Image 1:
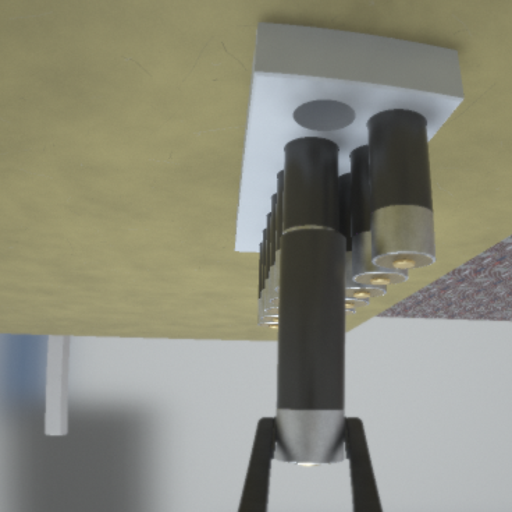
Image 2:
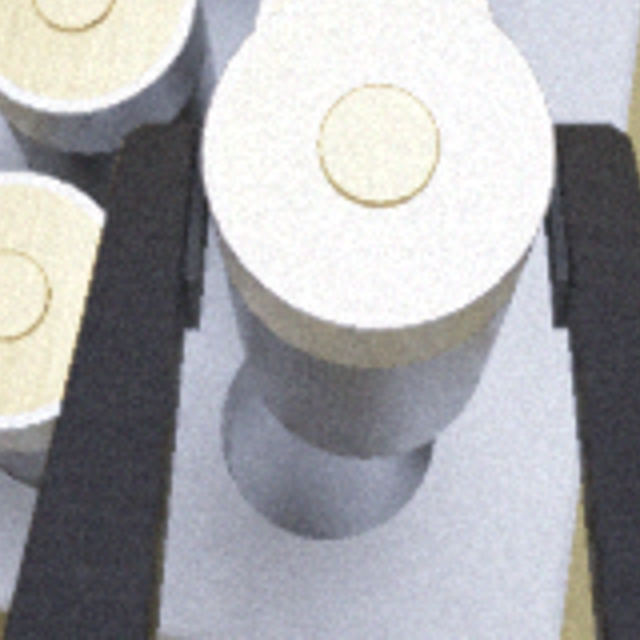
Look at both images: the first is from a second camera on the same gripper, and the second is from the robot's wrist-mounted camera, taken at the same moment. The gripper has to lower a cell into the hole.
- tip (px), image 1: [313, 238]
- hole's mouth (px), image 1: [324, 116]
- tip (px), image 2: [366, 330]
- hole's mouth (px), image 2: [328, 426]
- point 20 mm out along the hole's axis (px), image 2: [326, 400]
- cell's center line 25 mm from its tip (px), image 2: [369, 279]
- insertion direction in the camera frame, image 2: [-0.01, 0.40, 0.92]
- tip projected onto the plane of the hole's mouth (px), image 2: [365, 397]
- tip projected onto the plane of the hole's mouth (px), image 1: [313, 120]
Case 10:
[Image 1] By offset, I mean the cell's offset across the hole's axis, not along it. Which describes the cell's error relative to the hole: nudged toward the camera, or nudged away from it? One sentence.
It's nudged away from the camera.
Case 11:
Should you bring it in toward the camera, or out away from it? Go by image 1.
In toward the camera
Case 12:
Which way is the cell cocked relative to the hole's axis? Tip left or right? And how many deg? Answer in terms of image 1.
0 deg
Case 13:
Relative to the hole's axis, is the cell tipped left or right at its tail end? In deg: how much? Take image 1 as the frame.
0 deg
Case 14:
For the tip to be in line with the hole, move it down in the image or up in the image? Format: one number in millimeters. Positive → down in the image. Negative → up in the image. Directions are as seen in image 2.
2.8
